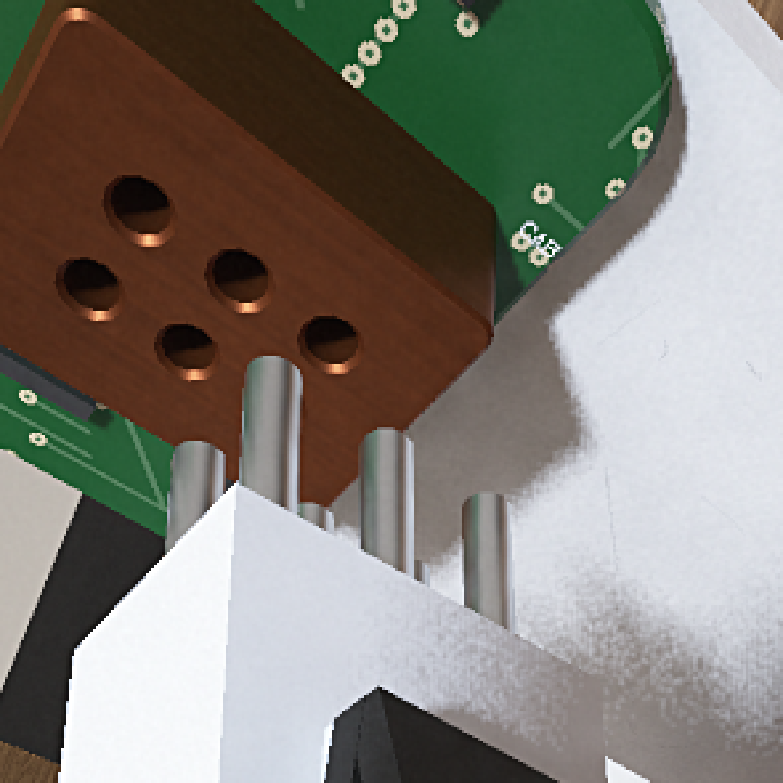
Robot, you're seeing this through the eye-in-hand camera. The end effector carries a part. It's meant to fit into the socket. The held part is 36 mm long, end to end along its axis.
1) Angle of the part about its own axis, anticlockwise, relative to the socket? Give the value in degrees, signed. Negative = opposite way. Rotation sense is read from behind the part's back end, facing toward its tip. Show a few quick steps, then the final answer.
Across its tip, its midline runs from (218, 411) to (458, 549)
Matched to the socket, that would run from (216, 414) to (460, 547)
So it's rolled about 2° clockwise
So: -2

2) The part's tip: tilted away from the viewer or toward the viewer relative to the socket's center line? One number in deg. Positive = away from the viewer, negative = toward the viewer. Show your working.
If it were straight, the part would be seen about 44° from end-on
It's seen about 47° from end-on
Its back end leans 47 - 44 = 3° away from the viewer, so its tip points toward the viewer
So: -3

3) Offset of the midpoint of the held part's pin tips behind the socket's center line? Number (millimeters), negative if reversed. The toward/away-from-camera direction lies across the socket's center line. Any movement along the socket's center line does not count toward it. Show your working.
Tip at (347, 485), socket at (213, 317)
Gap along the axis ≈ 24.3 mm
Pushed straight in, it lands at (374, 232)
Its miss has a component of 124.6 px toward the viewer
Scale that way ≈ 12.28 px/mm
Offset = 124.6 / 12.28 = 10.1 mm
So: -10.1

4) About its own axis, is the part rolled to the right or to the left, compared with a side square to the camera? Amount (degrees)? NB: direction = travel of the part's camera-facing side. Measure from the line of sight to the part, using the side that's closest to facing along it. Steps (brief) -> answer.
Across its tip, its midline runs from (218, 411) to (458, 549)
Square to the camera, that would run from (197, 477) to (492, 494)
So it's rolled about 36° to the right
So: 36° right

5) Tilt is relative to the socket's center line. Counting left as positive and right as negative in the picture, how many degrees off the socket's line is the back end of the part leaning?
-4°

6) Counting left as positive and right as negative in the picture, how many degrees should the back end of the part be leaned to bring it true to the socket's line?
4°

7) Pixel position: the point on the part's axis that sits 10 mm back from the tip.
(345, 618)

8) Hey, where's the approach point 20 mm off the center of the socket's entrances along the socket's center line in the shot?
(176, 514)

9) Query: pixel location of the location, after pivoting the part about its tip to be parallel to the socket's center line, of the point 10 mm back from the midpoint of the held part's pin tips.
(333, 611)

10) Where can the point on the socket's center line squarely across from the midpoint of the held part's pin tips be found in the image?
(167, 562)
